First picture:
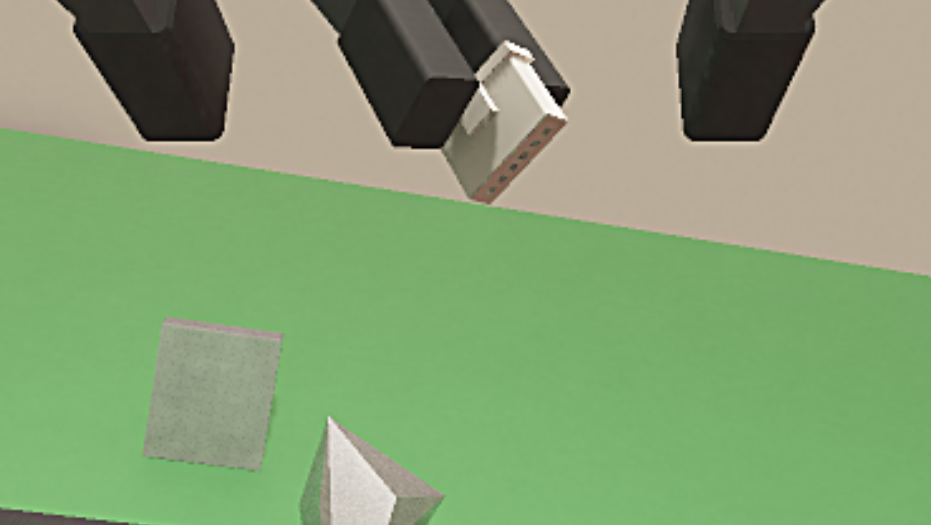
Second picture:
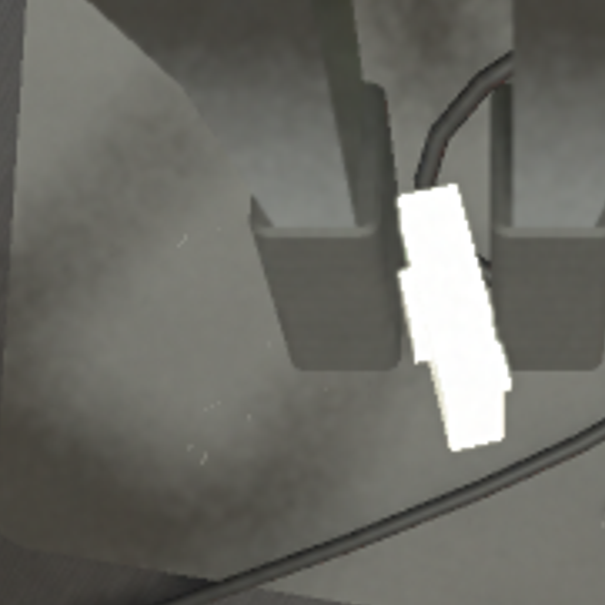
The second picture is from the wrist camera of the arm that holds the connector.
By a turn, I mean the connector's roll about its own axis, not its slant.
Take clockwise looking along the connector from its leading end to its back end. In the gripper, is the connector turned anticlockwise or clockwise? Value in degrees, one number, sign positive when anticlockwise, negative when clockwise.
-14
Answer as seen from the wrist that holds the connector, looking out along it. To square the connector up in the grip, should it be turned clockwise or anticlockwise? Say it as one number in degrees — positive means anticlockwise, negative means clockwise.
-14
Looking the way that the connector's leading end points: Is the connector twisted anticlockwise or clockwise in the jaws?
anticlockwise
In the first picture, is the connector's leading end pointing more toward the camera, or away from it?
toward
